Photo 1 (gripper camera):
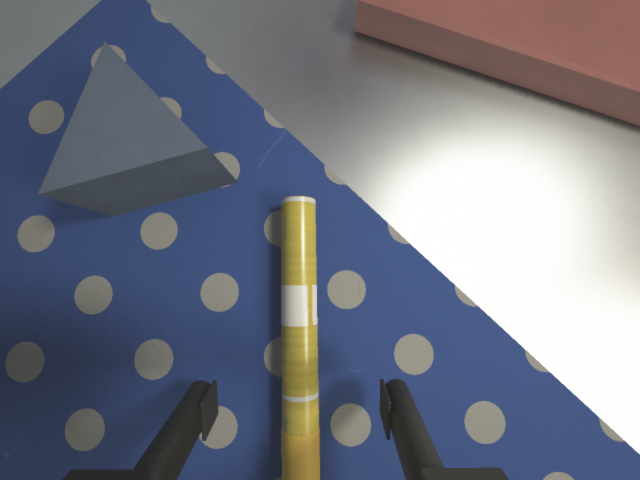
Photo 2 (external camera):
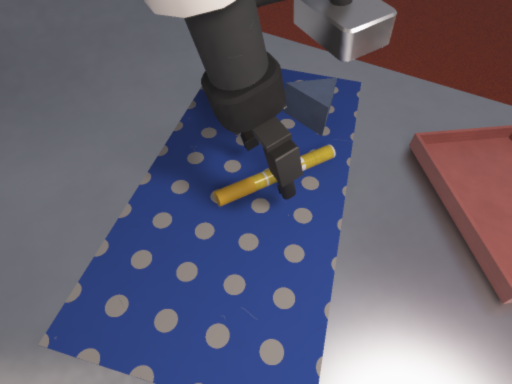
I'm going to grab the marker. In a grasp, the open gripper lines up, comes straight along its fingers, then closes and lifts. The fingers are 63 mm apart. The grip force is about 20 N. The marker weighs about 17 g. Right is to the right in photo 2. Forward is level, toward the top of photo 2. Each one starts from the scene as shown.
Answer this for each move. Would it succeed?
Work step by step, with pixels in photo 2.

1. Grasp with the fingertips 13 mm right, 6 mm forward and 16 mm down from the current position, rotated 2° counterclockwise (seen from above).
Open fingertips: (263, 155) and (297, 194)
Their height above the table: 8 mm
Way in: clear.
The fingers overlap it by 10 mm from their tips.
Width at the pads: 15 mm
Once gripped, the pads press on it head-on.
Weight: about 17 g
Center of mass: (277, 173)
The pads can hold that.
Answer: Yes

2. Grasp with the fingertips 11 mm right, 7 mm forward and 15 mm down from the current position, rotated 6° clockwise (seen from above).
Open fingertips: (266, 152) and (291, 194)
Their height above the table: 9 mm
Way in: clear.
The fingers overlap it by 9 mm from their tips.
Width at the pads: 16 mm
Once gripped, the pads press on it about 10° from head-on.
Weight: about 17 g
Center of mass: (277, 173)
The pads can hold that.
Answer: Yes
